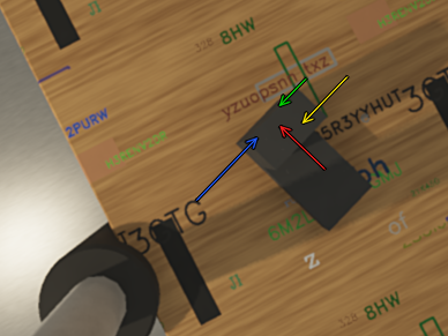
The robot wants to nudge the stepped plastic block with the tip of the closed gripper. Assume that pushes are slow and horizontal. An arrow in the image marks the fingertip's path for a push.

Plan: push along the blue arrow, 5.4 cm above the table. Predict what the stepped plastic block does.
It slides, and turns clockwise by about 10° (seen from above).
